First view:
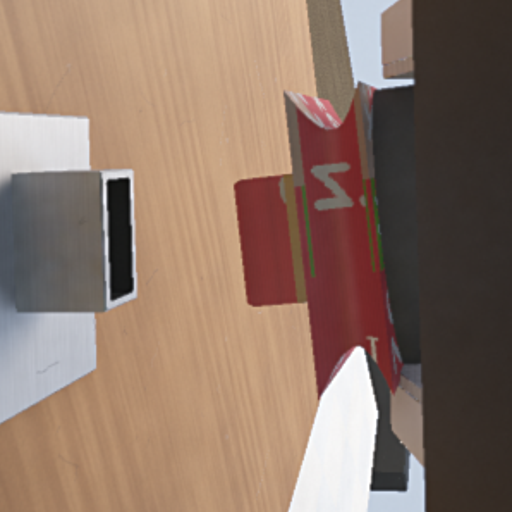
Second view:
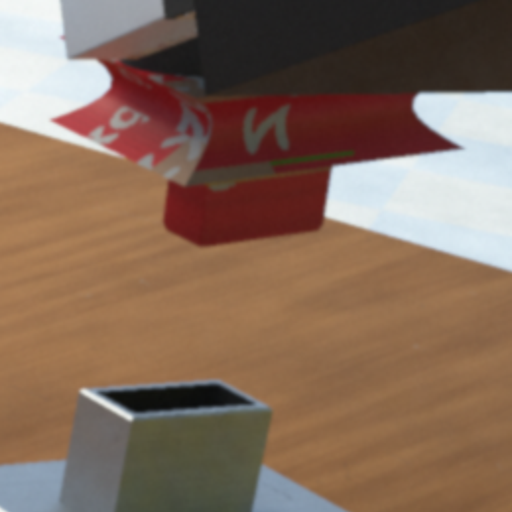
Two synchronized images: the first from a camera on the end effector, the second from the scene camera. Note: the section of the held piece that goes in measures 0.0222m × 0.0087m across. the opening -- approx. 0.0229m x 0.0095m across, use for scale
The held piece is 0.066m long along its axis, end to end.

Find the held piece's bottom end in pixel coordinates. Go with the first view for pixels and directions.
[248, 241]
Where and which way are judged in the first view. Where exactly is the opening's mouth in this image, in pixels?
[120, 237]
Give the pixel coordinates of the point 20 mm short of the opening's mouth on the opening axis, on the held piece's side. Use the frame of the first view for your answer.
[220, 236]
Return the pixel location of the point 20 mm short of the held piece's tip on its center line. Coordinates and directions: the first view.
[357, 230]
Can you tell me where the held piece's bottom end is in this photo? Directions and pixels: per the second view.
[242, 229]
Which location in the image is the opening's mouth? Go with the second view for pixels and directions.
[176, 398]
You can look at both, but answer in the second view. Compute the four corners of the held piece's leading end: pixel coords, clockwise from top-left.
[164, 229], [282, 212], [320, 230], [201, 247]
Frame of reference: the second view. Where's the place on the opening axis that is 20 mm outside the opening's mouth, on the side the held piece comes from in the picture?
[202, 267]
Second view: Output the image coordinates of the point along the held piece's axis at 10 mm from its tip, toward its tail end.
[252, 161]
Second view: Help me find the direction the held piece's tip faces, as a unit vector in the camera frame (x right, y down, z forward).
[-0.05, 0.91, 0.40]
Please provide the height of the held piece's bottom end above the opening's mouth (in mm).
28 mm
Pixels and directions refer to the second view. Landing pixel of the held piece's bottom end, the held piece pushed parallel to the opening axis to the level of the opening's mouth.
[205, 413]
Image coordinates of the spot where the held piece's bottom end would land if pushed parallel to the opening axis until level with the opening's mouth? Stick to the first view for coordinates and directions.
[102, 242]
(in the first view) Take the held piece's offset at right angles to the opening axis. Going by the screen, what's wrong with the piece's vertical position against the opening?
It's low
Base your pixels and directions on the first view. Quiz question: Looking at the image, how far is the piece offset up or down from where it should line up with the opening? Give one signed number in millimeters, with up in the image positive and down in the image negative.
-1 mm
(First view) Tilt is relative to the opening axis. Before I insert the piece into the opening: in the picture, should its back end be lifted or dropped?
Dropped
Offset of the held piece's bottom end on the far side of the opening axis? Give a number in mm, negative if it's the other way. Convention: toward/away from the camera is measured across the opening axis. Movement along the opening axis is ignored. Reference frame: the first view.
-7
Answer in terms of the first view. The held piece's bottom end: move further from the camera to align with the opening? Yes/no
yes
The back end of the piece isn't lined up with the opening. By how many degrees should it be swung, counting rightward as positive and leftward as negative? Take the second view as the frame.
+3.0°
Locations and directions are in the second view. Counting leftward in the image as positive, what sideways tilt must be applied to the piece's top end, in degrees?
-3.0°
